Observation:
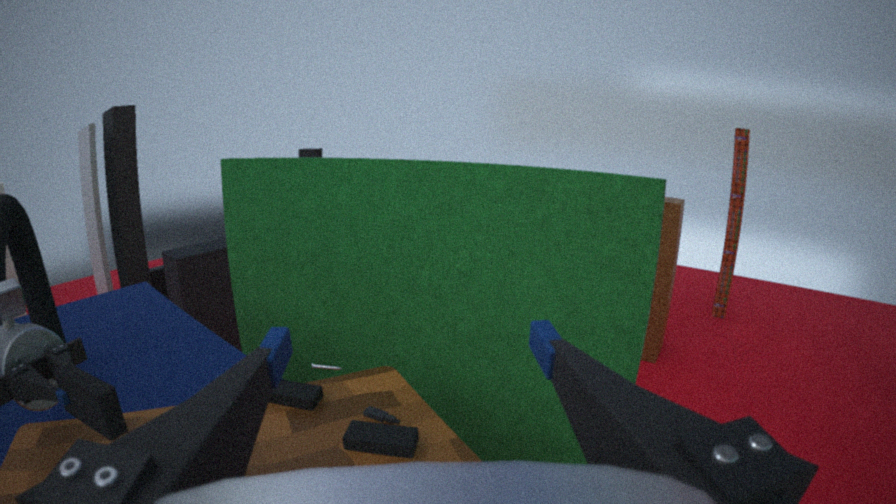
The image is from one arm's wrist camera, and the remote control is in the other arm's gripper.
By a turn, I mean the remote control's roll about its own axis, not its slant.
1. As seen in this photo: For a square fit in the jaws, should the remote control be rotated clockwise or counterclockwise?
counterclockwise
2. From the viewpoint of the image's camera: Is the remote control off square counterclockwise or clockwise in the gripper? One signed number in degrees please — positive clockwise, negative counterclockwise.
4
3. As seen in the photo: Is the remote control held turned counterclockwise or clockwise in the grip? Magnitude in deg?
4 degrees clockwise
